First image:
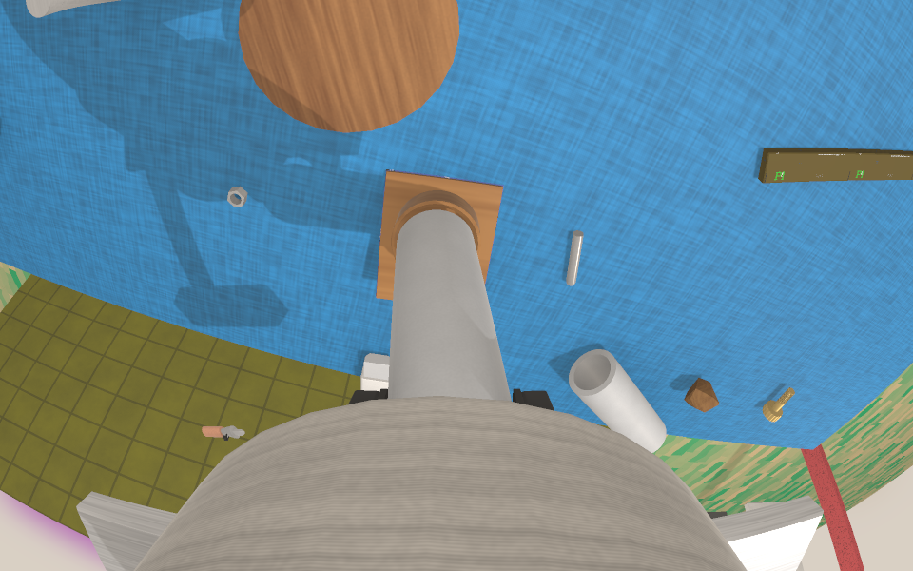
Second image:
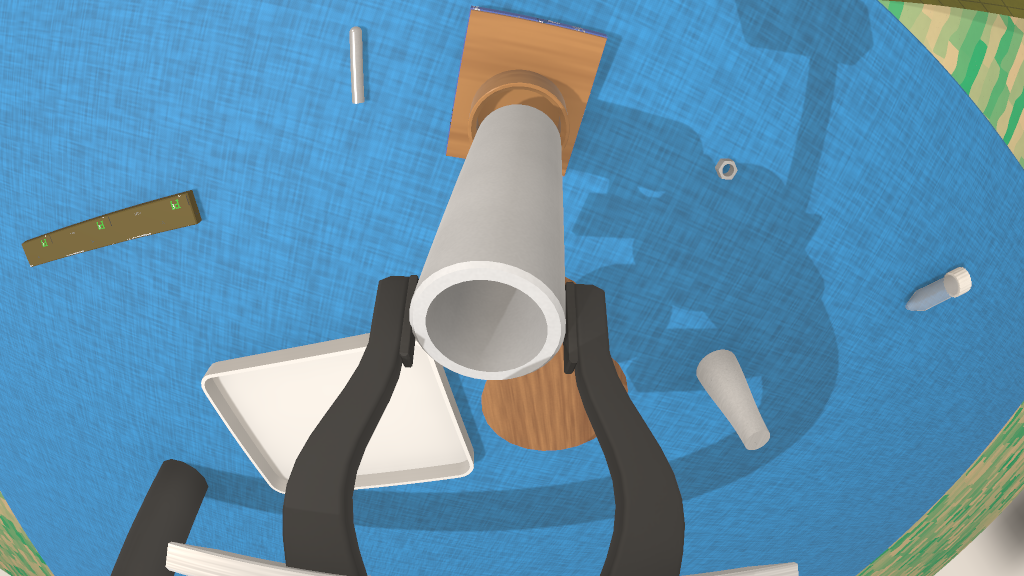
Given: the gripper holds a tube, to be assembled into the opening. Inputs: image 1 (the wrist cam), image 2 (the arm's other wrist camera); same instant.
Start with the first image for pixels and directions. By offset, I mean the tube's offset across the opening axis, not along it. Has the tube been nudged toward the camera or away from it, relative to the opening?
Toward it
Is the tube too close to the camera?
Yes.
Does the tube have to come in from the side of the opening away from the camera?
No
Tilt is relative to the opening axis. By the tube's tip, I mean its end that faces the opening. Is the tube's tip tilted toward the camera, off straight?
Yes.
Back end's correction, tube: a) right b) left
b
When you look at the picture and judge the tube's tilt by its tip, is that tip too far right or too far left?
The tip is too far left.
